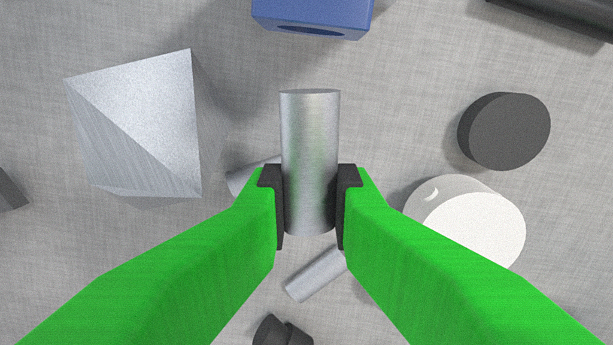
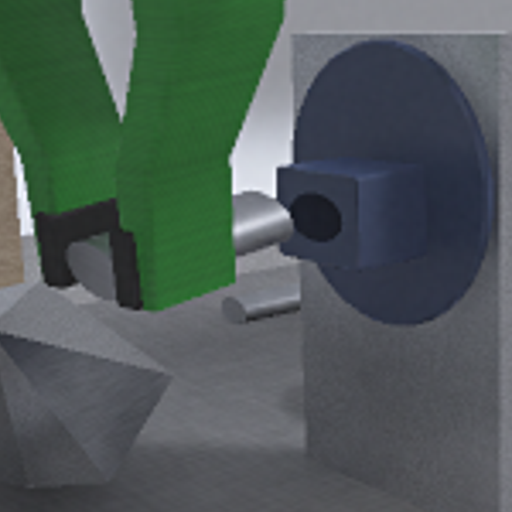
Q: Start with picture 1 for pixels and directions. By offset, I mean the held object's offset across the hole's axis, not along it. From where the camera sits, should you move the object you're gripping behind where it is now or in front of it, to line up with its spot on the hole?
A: Behind
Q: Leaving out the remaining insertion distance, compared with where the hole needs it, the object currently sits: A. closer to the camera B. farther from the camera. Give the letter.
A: A
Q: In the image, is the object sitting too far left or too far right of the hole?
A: Right
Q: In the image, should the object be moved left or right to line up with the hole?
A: Left
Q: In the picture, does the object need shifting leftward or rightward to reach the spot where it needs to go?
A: It needs shifting leftward.
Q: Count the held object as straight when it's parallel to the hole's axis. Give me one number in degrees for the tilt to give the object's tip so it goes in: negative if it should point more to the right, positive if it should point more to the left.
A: -6°
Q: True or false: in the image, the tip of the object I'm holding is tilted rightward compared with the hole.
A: False
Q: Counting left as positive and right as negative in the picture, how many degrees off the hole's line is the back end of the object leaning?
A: -6°
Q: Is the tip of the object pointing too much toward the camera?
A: Yes
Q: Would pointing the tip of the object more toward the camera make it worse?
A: Yes
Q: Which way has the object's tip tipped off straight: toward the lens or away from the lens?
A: Toward the lens, by 5°.
